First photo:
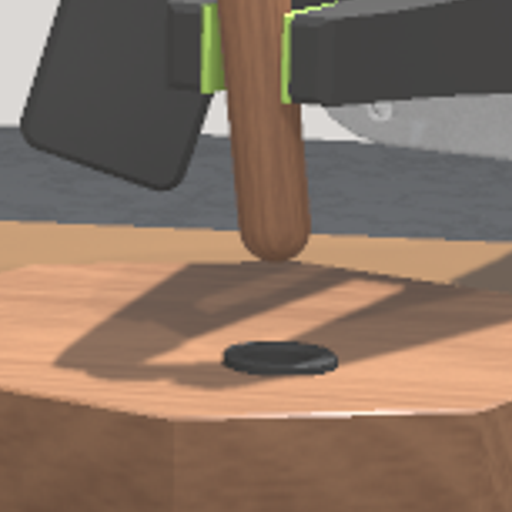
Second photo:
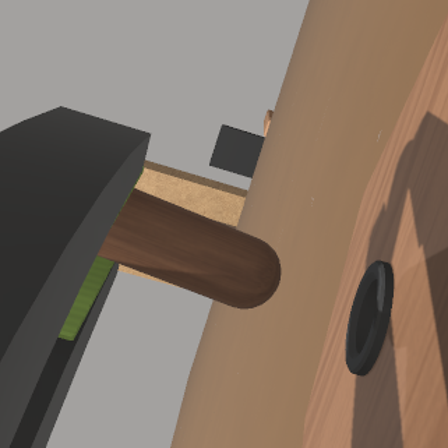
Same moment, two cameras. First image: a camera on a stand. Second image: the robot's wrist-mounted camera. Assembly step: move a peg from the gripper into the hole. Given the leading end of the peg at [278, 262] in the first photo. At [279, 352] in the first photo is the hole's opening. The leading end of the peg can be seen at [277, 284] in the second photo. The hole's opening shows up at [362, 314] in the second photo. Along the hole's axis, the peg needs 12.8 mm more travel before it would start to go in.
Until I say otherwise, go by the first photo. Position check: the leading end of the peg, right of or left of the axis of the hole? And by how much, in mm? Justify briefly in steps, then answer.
Tip at [278, 262], hole at [279, 352]
Gap along the axis ≈ 12.8 mm
Pushed straight in, it lands at [276, 353]
Its miss has a component of 3.8 px left
Scale that way ≈ 7.32 px/mm
Offset = 3.8 / 7.32 = 0.5 mm
Final answer: Left, 0.5 mm
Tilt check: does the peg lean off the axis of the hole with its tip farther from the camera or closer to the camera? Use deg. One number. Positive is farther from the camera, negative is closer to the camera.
-4
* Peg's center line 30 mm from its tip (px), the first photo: [257, 40]
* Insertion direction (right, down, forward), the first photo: [-0.06, 0.96, 0.29]
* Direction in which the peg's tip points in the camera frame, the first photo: [0.07, 0.97, 0.24]
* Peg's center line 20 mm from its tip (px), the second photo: [143, 231]
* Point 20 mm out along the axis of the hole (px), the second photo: [227, 276]
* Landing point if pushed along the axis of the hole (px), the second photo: [362, 308]
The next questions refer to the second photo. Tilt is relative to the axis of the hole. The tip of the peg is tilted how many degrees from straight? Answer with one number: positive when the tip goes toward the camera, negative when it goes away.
-5°
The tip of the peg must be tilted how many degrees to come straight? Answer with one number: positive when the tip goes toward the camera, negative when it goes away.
+5°
